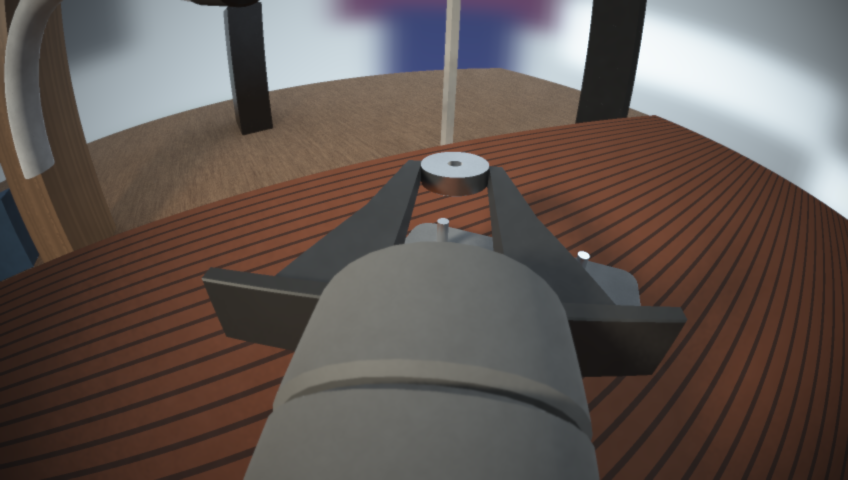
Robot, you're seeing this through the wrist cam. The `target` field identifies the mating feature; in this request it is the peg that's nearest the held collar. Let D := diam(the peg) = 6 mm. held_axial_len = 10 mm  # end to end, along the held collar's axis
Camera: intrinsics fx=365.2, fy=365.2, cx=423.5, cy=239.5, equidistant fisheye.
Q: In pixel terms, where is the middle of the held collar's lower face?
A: [454, 181]

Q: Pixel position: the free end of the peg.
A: [443, 221]

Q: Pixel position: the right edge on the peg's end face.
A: [449, 221]

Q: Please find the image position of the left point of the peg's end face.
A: [437, 220]

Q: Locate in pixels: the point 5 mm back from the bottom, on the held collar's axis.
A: [454, 172]

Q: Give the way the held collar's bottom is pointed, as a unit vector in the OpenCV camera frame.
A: [0.02, 0.83, 0.56]

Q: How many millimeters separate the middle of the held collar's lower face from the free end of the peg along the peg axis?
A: 21.2 mm

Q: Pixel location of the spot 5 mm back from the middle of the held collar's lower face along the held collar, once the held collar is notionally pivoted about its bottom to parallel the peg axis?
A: [455, 172]

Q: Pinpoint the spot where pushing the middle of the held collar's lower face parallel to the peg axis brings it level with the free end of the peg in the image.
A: [451, 217]

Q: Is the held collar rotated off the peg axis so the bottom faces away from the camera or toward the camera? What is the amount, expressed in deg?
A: Toward, 1°

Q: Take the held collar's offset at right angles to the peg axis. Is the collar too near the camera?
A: No

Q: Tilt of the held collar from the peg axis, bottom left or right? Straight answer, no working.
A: Right
